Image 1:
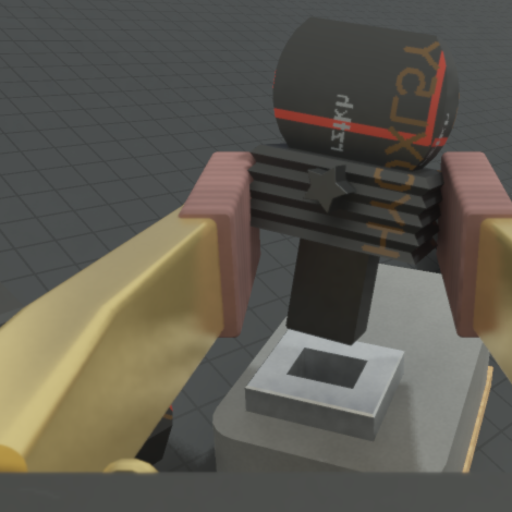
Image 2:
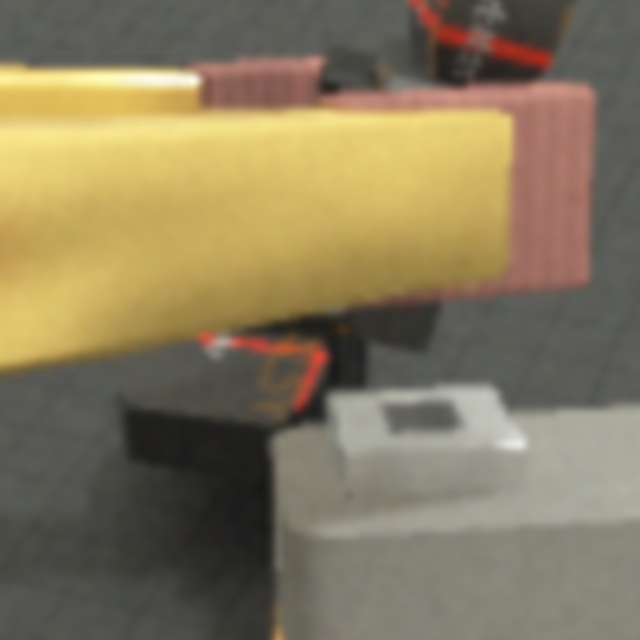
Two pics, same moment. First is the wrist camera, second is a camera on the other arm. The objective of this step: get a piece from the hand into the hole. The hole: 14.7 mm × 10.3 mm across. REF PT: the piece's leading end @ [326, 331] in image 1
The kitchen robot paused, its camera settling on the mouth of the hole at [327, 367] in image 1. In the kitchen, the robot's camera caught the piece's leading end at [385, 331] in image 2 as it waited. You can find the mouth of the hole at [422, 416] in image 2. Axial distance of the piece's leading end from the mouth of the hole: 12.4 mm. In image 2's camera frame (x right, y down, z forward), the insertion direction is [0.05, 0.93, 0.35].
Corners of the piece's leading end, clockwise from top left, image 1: [287, 328], [303, 317], [363, 333], [351, 346]
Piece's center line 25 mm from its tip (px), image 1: [347, 208]
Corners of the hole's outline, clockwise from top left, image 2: [378, 403], [452, 399], [468, 429], [390, 434]
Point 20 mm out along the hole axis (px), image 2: [419, 270]
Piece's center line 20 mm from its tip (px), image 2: [428, 186]
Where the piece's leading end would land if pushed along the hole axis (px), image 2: [387, 421]
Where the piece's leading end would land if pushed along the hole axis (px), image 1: [326, 382]
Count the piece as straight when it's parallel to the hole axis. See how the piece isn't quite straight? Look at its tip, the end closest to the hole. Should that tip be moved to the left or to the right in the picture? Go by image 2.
Right
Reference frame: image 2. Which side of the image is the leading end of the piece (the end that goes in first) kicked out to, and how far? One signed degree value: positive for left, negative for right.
18°
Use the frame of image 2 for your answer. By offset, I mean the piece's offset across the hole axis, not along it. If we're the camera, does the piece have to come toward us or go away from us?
away from us
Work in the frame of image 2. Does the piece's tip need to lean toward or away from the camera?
It needs to lean toward the camera.
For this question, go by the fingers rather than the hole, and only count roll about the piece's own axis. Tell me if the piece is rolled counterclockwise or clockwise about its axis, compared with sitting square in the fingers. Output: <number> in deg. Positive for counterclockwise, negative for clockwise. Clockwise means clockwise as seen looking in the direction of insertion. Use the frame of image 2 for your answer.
-17
